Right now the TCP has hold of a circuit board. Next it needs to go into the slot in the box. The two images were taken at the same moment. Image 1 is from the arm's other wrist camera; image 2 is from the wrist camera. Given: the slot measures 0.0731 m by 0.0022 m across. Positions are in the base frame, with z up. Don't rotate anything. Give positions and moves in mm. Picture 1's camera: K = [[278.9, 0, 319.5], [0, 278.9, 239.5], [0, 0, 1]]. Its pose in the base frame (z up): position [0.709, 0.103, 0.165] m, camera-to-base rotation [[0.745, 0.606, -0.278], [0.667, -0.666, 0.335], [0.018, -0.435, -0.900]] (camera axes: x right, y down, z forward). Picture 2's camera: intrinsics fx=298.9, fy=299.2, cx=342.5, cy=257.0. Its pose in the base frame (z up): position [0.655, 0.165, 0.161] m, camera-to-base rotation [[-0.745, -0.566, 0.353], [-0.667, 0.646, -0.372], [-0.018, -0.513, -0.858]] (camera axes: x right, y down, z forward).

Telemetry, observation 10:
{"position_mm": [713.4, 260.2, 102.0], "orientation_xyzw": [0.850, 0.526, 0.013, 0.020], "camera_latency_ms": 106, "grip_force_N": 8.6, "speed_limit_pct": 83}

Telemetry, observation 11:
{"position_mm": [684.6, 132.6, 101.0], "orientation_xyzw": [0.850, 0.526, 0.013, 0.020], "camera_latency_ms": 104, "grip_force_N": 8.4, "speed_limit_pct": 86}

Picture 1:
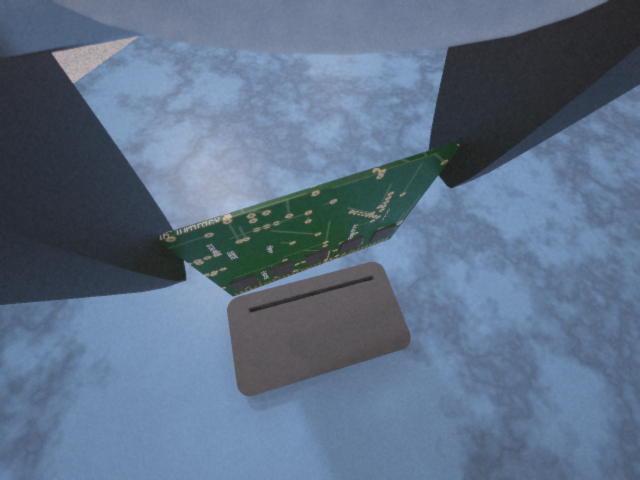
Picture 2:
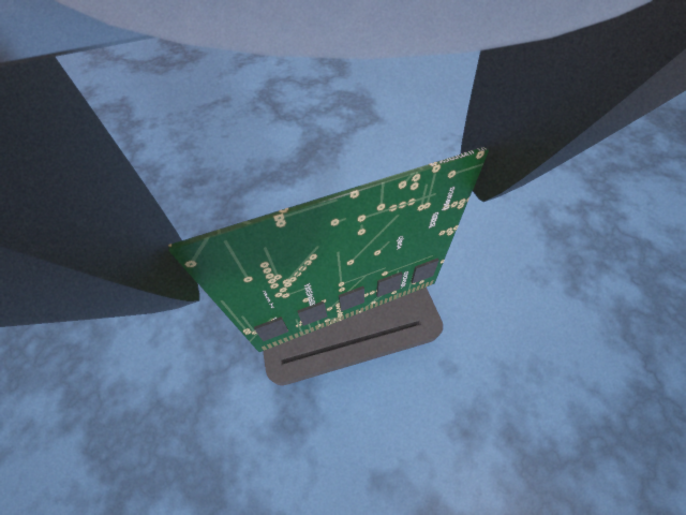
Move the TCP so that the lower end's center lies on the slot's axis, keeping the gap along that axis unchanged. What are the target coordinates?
[684.6, 131.0, 101.0]

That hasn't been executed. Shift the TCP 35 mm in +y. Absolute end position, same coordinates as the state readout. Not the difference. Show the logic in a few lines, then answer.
Now at [684.6, 132.6, 101.0]
Move by [0.0, 35.0, 0.0]
x: 684.6 + 0.0 = 684.6
y: 132.6 + 35.0 = 167.6
z: 101.0 + 0.0 = 101.0
So: [684.6, 167.6, 101.0]
